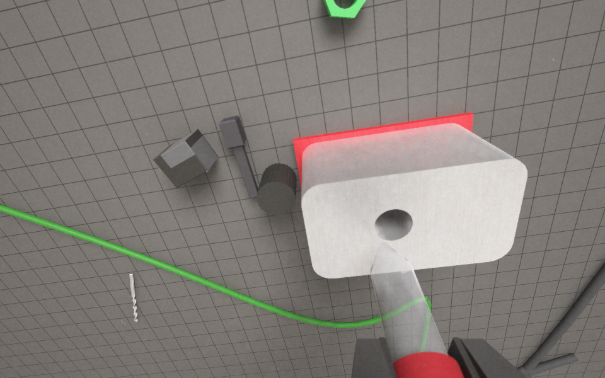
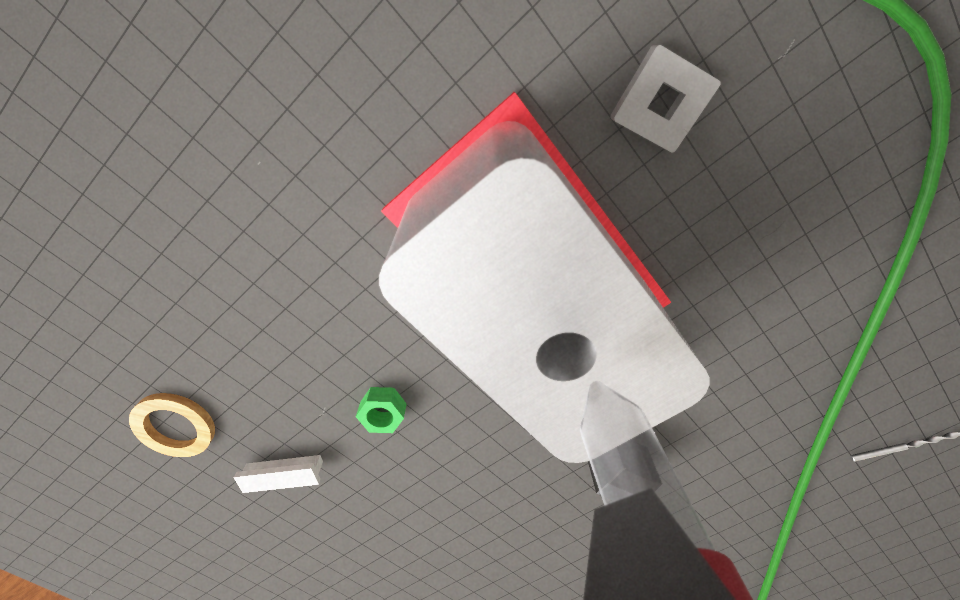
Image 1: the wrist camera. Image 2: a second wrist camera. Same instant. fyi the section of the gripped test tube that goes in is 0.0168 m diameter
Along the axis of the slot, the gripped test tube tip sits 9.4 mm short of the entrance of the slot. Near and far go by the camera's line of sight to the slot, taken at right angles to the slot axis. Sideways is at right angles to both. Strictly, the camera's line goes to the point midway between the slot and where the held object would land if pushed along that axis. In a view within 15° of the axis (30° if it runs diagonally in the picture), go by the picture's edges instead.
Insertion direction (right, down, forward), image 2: [0.00, -0.48, 0.87]
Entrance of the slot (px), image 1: (393,225)
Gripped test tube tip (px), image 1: (383,245)
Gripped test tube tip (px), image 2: (596,386)
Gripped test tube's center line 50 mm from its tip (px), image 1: (417,355)
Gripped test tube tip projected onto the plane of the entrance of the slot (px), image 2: (589,366)
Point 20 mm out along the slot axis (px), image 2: (579,403)
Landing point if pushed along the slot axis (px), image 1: (378,233)

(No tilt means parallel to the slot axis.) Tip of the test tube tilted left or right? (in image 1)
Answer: Right

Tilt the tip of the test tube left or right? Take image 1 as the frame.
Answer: Left

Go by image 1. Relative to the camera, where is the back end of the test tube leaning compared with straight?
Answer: Away from the camera

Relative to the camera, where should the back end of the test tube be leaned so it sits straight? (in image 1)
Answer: Toward the camera
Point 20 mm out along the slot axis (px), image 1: (406,253)

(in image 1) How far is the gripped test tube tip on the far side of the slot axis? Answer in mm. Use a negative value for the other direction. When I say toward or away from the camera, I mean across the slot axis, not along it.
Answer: 1.3
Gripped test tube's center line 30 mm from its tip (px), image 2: (632,472)
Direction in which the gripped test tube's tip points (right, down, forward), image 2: [-0.05, -0.48, 0.88]
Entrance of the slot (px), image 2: (566,357)

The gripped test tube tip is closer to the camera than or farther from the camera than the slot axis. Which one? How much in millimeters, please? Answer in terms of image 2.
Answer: Farther, 5.5 mm
